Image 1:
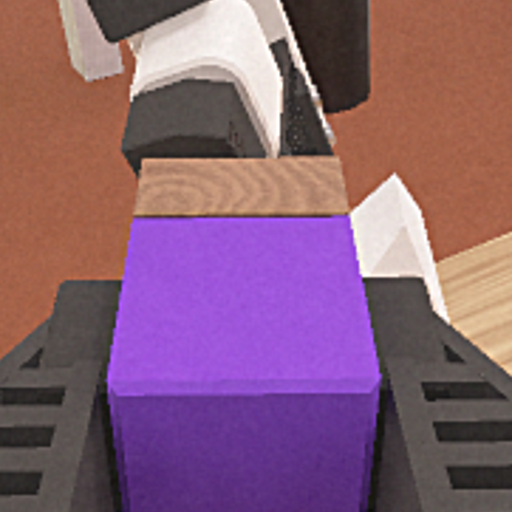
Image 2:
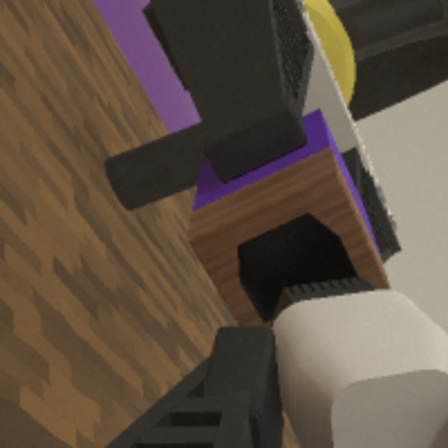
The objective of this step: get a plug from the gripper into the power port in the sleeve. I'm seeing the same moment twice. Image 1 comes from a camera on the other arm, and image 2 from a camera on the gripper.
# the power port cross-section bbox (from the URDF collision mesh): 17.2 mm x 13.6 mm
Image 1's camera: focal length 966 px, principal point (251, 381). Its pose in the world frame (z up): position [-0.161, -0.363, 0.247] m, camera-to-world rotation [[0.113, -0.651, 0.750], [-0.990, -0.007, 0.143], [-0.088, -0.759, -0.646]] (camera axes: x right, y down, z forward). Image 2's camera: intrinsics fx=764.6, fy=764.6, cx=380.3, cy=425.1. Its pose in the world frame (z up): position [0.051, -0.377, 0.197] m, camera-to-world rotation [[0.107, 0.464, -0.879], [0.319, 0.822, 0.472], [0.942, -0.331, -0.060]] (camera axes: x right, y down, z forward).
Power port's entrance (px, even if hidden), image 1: (242, 254)
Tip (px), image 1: (197, 188)
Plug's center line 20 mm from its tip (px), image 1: (210, 94)
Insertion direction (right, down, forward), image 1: [0.01, 0.63, -0.77]
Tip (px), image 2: (327, 324)
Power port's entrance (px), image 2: (292, 266)
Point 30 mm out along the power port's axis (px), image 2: (301, 364)
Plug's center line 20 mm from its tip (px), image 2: (363, 376)
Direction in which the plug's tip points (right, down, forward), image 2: [-0.28, -0.43, 0.86]
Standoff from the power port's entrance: 12 mm
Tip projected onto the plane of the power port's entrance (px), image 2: (321, 289)
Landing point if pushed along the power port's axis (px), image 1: (194, 237)

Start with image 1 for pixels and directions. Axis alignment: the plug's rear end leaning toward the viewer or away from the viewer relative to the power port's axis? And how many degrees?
Toward, 11.8°

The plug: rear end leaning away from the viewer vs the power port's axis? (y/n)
No

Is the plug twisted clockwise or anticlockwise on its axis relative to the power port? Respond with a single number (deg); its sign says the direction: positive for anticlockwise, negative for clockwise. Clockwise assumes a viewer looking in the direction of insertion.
-21.3

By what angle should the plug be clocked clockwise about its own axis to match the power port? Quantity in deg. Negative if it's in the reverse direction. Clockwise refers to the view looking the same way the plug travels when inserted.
-21.3

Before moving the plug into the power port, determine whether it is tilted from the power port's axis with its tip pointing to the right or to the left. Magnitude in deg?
Left, 3.5°

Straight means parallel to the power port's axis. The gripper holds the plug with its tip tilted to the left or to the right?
The tip is tilted to the left.

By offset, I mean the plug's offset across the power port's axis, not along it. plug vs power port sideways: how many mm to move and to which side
6 mm, right

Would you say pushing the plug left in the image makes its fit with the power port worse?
Yes

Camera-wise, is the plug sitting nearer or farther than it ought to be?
nearer

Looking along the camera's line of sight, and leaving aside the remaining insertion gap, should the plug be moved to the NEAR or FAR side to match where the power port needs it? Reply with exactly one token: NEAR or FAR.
FAR

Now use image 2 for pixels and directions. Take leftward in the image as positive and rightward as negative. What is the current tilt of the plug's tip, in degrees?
9.6°

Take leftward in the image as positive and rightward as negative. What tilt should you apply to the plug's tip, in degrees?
-9.6°

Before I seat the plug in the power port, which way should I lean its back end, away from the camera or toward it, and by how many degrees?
Away from the camera, by 7.7 degrees.

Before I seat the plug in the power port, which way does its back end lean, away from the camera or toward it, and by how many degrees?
Toward the camera, by 7.7 degrees.
